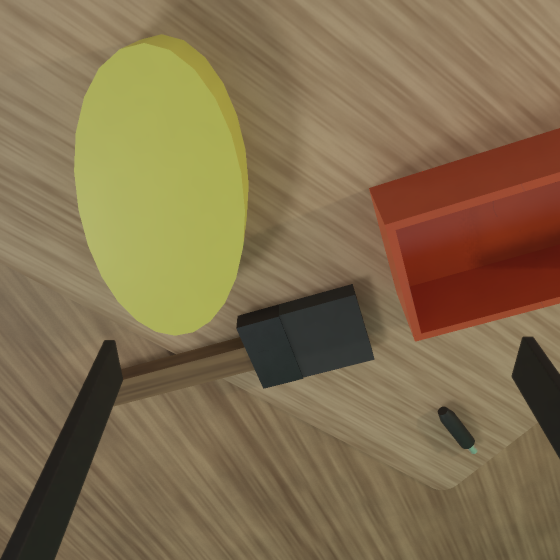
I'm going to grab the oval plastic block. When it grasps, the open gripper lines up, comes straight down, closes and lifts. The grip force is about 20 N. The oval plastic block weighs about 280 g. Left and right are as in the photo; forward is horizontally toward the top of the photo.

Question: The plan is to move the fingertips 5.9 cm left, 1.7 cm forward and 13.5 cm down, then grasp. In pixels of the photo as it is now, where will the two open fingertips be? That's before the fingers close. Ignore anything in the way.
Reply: [62, 150] and [285, 148]

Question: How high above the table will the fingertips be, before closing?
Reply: 1.7 cm

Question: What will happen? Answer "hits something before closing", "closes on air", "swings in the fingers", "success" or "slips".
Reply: success
